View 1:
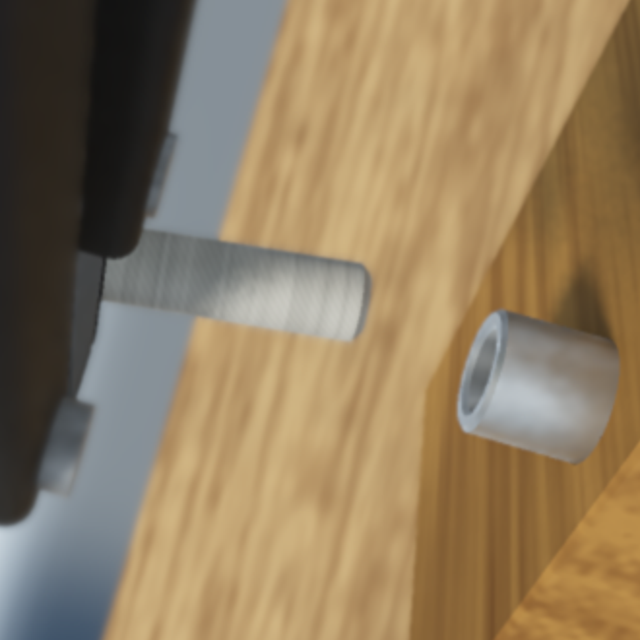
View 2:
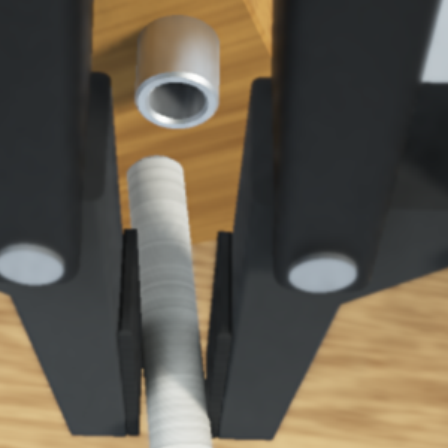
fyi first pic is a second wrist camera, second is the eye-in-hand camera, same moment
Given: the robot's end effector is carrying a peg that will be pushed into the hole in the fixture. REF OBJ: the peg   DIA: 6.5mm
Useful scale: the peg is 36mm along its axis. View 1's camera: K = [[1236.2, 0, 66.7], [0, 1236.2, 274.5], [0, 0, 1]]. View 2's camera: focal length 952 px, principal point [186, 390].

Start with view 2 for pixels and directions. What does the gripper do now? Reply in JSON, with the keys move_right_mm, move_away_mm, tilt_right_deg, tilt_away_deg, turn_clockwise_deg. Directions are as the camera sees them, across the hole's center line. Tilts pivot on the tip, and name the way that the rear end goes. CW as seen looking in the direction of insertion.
{"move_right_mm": 2.4, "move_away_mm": 0.7, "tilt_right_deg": -6, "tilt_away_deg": -2, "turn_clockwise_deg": 0}
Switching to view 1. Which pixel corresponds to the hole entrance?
[478, 369]
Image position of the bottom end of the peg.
[365, 303]
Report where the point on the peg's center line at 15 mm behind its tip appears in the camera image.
[181, 274]
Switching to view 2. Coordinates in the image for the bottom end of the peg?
[154, 168]
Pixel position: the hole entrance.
[176, 103]
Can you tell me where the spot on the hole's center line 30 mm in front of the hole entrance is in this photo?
[170, 325]
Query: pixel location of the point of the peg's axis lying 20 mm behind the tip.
[169, 324]
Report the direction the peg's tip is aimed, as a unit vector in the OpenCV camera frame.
[-0.09, -0.94, 0.34]
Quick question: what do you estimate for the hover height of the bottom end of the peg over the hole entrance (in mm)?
10
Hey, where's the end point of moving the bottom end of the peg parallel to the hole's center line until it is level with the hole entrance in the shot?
[156, 98]
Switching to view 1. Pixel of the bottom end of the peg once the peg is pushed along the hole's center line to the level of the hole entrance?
[487, 338]
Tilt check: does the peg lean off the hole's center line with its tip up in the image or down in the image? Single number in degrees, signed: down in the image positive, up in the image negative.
-6.8
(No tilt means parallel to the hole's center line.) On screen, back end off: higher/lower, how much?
Lower, 6.8°
